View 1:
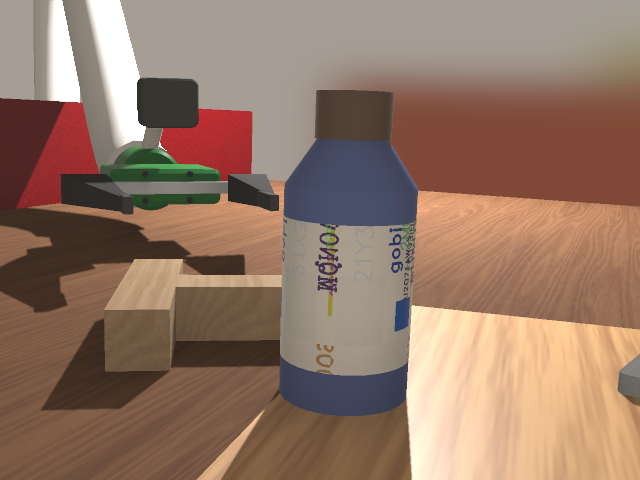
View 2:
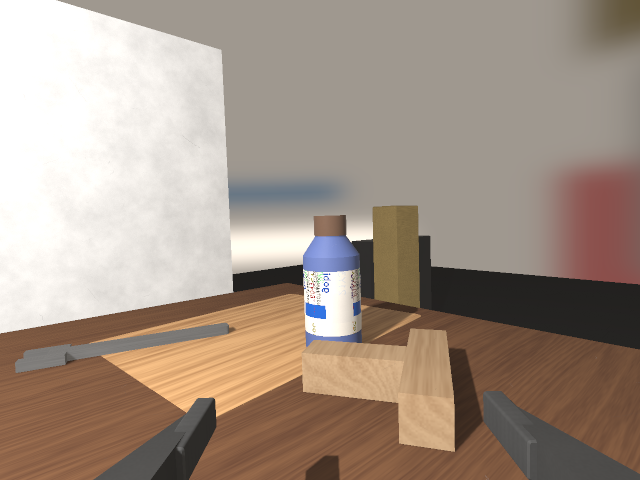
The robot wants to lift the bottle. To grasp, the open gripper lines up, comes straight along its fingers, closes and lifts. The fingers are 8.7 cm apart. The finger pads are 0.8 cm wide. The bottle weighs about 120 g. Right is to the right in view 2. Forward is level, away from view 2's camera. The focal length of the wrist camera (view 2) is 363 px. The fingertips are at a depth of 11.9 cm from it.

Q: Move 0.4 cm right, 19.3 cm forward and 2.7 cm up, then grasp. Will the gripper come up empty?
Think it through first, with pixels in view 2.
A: Open fingertips: [284, 261] and [386, 257]
Their height above the table: 7.5 cm
Way in: clear.
The fingers overlap it by 2.0 cm from their tips.
Width at the pads: 4.7 cm
Once gripped, the pads press on it about 15° from head-on.
Weight: about 120 g
Center of mass: [332, 289]
The pads can hold that.
Answer: No.
